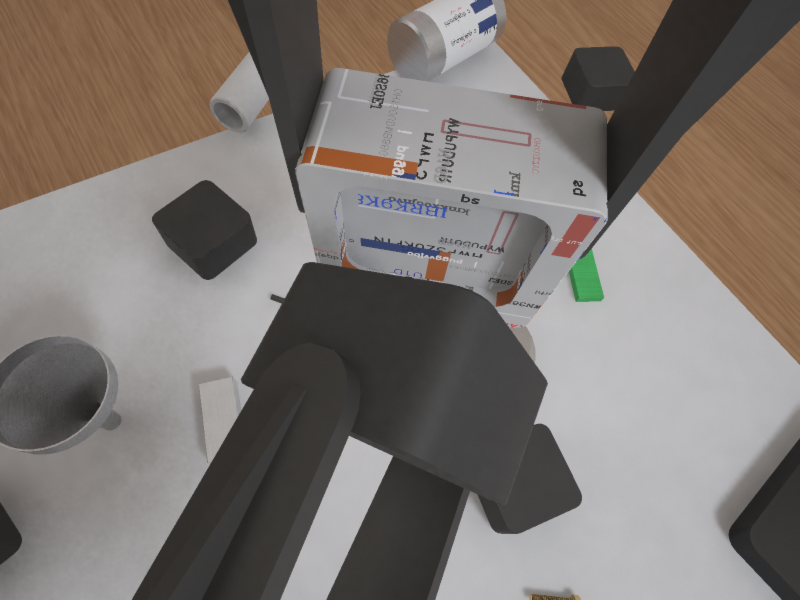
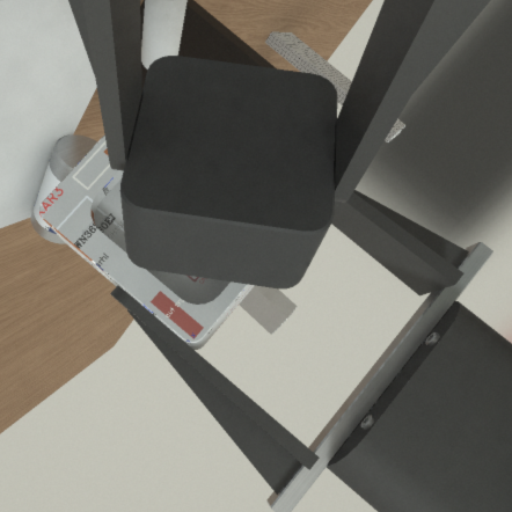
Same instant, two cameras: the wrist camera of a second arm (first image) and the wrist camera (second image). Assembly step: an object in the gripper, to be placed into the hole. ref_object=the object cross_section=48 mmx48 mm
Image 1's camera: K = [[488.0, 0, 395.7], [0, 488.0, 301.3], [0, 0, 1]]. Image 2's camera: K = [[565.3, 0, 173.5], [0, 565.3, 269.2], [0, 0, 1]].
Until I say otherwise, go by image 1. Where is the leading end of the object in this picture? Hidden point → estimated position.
x=427, y=324
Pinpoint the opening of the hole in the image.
x=433, y=257
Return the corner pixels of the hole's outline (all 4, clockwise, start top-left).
x=330, y=181, x=563, y=219, x=505, y=311, x=344, y=283
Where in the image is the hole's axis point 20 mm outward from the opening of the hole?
x=422, y=324
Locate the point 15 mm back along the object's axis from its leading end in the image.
x=401, y=384
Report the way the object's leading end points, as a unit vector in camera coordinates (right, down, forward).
[0.40, -0.87, 0.29]
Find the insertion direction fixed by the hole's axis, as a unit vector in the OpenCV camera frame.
[0.17, -0.90, 0.40]
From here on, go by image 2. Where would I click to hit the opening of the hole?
x=192, y=203
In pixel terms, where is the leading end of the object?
x=222, y=204
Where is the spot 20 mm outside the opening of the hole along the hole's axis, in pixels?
x=190, y=181
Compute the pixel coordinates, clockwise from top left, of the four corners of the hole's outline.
x=183, y=100, x=306, y=193, x=201, y=316, x=79, y=213
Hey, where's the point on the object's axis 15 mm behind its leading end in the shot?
x=228, y=172
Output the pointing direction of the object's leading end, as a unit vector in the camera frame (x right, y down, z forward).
[-0.03, 0.45, 0.89]
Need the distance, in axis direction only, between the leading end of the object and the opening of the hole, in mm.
25 mm
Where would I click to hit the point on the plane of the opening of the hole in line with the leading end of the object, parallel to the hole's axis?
x=220, y=229
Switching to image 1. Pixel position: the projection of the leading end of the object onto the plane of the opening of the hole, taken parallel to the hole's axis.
x=441, y=233
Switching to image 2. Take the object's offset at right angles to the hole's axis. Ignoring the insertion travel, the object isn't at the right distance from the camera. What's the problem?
It's too close to the camera.
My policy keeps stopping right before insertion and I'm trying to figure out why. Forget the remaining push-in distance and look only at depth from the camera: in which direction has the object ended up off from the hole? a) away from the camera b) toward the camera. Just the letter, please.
b
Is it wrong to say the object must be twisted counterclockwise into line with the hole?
Yes
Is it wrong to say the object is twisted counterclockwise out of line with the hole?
No
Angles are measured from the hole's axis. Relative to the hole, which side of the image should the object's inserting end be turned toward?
Right
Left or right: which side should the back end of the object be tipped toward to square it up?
Left
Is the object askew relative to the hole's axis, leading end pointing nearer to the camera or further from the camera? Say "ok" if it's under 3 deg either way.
nearer
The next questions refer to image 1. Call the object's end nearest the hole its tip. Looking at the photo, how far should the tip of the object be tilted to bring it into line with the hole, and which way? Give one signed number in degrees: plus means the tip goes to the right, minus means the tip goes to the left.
-14°
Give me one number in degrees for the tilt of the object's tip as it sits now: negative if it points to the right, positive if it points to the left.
-14°
